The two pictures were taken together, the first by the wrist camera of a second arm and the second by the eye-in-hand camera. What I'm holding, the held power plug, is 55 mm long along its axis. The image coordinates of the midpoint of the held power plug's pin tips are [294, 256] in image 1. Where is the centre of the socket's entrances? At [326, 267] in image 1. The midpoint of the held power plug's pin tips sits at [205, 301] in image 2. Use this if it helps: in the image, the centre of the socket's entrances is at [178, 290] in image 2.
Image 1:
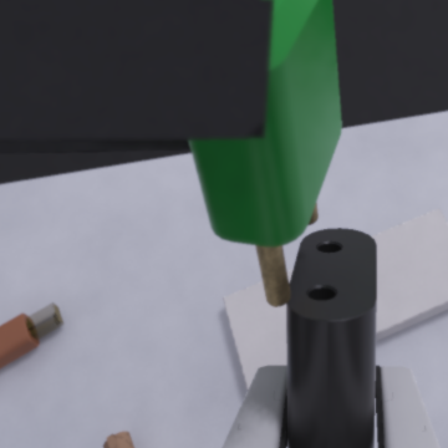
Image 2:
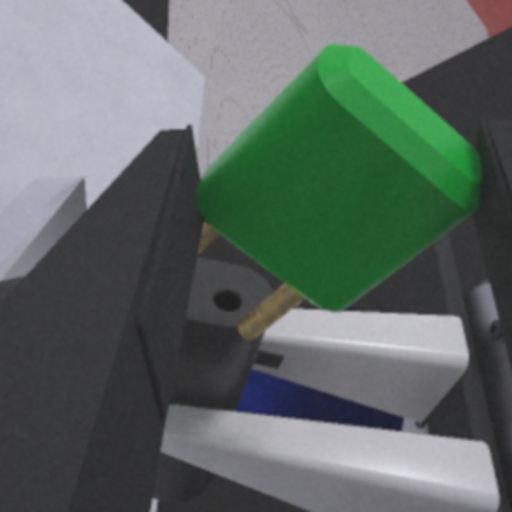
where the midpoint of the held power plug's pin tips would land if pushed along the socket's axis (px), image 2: [200, 318]
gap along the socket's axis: 5 mm
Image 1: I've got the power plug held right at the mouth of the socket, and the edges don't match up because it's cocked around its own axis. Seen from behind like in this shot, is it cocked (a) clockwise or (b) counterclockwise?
a
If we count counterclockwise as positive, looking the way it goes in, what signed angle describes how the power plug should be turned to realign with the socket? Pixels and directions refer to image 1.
11°
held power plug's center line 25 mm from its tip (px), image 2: [290, 226]
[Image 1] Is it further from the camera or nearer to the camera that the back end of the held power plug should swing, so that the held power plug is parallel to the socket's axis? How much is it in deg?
24° further
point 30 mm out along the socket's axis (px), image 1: [326, 119]
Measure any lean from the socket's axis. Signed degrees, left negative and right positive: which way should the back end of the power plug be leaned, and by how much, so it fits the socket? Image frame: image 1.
+5°
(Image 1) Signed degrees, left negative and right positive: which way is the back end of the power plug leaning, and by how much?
-5°
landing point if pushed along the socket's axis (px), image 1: [294, 279]
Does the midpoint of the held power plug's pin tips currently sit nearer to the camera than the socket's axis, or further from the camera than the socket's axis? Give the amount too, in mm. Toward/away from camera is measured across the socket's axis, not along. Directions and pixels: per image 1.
4 mm nearer
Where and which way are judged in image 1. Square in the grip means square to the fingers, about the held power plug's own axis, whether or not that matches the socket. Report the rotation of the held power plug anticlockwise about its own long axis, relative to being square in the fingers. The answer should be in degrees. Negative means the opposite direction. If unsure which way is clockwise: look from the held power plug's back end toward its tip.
-13
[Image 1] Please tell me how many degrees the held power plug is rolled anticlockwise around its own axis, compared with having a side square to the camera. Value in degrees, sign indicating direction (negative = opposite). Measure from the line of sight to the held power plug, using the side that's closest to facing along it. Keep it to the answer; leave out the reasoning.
-23
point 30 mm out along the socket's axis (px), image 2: [207, 170]
